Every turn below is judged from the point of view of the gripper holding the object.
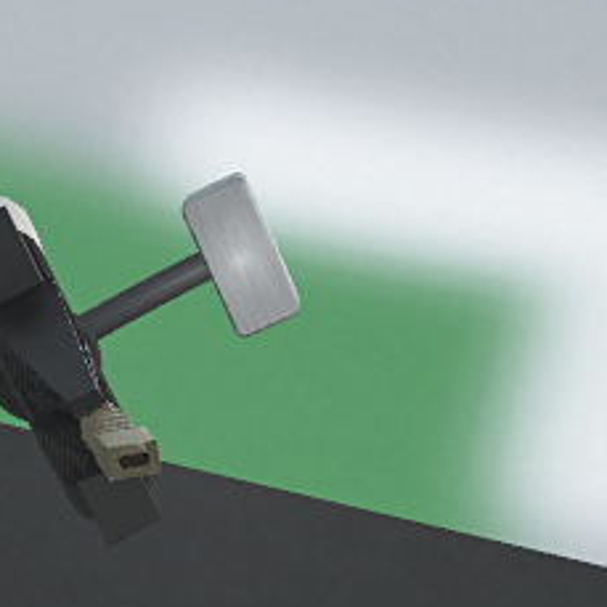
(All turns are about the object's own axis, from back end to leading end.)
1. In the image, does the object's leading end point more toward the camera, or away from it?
Toward
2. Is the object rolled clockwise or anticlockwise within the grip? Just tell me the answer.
Anticlockwise
